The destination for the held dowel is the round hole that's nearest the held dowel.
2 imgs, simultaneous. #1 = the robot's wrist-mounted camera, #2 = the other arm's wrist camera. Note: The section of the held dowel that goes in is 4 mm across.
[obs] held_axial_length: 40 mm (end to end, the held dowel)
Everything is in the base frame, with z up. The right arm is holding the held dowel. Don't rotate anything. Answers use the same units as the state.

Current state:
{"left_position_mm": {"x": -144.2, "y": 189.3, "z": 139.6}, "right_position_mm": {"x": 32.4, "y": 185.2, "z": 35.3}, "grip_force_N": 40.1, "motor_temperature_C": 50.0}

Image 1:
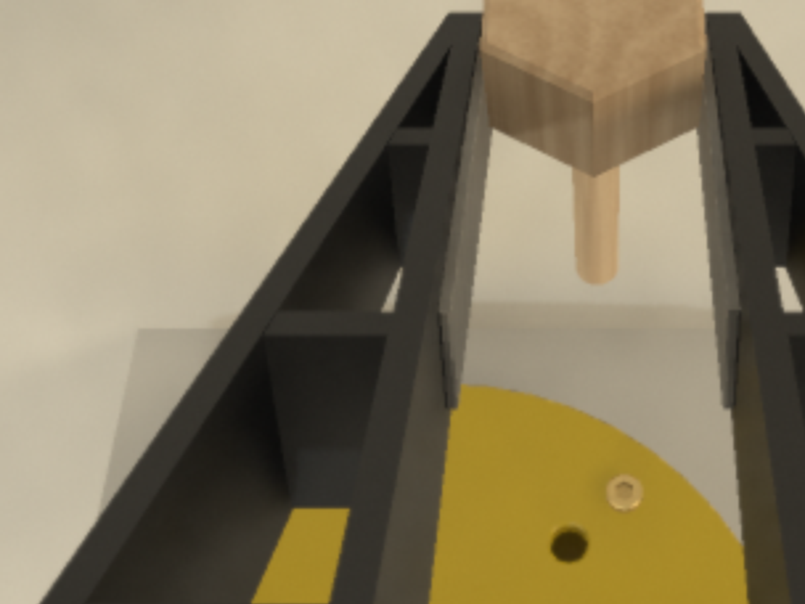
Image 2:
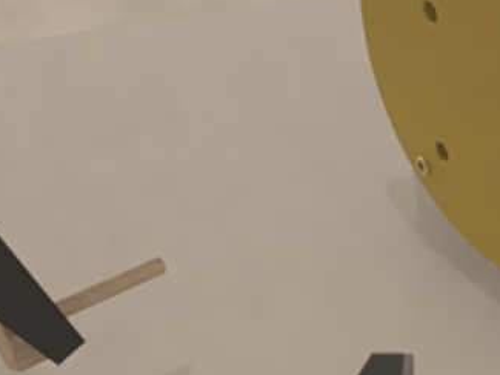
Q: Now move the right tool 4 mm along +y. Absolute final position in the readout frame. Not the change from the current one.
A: {"x": 32.4, "y": 189.2, "z": 35.3}
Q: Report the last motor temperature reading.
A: 50.0 C
